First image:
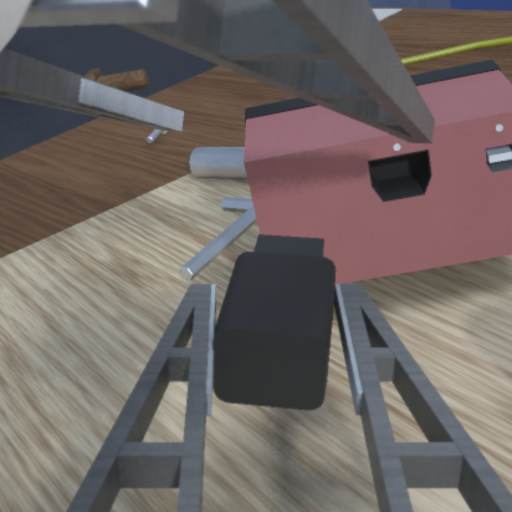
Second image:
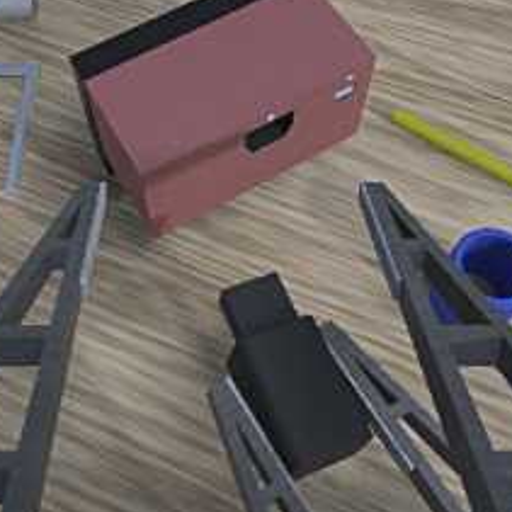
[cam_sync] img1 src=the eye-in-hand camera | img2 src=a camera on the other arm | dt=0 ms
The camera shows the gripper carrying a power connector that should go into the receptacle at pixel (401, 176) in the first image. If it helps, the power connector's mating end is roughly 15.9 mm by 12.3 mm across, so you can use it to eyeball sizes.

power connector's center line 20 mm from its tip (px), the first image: x=282, y=300
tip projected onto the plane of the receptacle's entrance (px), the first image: x=286, y=193

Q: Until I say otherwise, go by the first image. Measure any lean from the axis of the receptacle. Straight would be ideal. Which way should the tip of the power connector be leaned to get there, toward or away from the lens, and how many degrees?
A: Toward the lens, 1.7°
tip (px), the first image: x=290, y=258

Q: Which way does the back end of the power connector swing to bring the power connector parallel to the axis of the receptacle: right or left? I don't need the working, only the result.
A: right
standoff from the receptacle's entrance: 39.2 mm
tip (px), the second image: x=244, y=290
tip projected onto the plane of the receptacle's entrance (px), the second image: x=175, y=179
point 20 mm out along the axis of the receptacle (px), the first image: x=411, y=206
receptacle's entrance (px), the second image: x=269, y=133

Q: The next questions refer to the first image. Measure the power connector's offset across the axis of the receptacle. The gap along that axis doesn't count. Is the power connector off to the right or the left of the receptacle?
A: It's off to the left.

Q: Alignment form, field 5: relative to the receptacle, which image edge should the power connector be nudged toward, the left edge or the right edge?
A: Right edge
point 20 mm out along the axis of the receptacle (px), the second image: x=306, y=183

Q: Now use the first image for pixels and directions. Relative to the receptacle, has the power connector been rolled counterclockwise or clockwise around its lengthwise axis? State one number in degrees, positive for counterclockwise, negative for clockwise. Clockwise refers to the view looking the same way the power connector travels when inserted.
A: -12.2
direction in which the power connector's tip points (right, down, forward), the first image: [0.15, -0.44, 0.88]

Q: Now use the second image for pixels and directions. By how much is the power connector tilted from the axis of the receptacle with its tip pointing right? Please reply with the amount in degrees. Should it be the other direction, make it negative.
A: 6.0

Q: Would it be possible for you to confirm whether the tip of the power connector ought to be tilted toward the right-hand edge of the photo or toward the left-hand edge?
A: It ought to be tilted toward the left-hand edge.
